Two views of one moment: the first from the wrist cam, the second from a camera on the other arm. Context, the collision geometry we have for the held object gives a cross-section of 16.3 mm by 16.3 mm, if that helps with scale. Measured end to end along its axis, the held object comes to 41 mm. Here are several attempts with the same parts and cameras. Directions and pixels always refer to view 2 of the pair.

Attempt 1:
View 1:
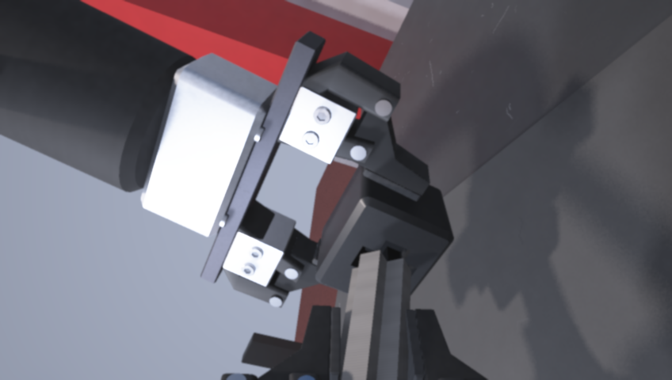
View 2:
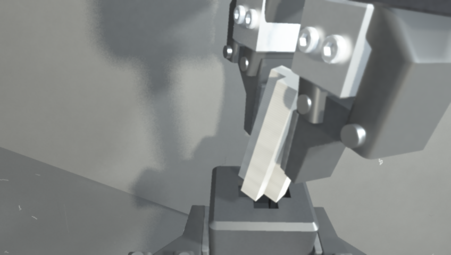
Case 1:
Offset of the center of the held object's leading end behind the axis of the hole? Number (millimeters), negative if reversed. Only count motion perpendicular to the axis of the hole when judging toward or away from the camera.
-1.7
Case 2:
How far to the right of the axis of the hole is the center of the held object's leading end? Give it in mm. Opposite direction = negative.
-1.0
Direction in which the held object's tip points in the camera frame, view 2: [-0.20, 0.81, 0.55]

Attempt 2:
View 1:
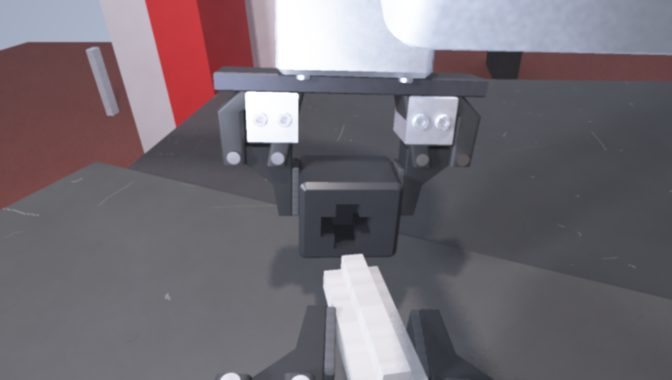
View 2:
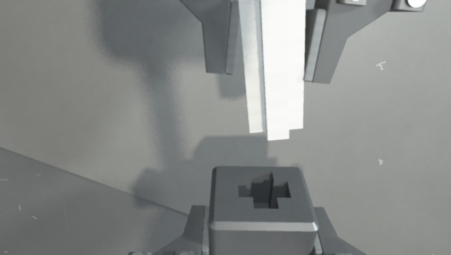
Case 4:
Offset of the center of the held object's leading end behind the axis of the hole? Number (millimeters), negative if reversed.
1.6
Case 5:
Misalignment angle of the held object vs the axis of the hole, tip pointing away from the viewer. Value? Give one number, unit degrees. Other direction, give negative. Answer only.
-1
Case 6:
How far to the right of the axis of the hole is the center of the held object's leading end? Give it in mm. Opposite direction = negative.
1.3
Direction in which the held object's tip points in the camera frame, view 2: [0.11, 0.86, 0.50]

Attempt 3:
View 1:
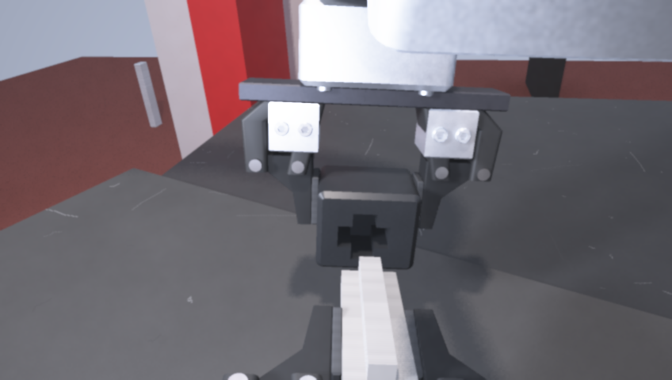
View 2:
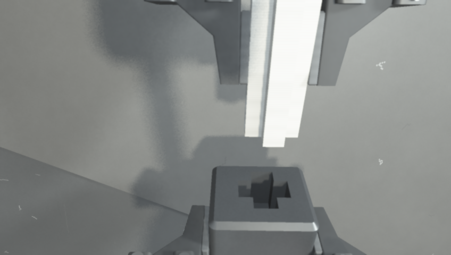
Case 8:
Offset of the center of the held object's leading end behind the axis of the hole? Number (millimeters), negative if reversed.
0.0
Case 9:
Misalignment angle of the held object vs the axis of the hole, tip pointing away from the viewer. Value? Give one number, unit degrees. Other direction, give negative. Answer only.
0
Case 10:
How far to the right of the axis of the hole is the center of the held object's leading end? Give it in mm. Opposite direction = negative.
0.0
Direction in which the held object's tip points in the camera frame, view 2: [-0.01, 0.84, 0.55]

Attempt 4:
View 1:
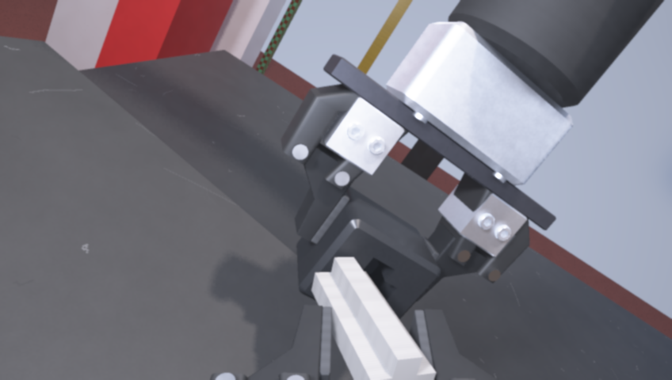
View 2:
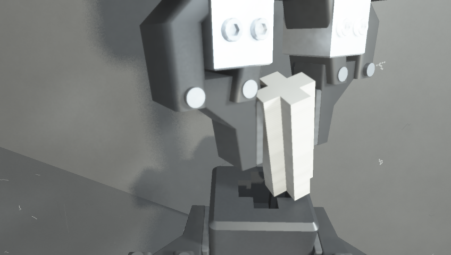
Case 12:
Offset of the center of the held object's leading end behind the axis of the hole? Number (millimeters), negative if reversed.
4.2
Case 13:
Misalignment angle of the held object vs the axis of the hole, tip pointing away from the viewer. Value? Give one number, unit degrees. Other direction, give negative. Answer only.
10
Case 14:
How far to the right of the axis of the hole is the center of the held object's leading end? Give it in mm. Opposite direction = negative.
8.5
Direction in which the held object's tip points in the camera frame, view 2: [0.17, 0.75, 0.64]
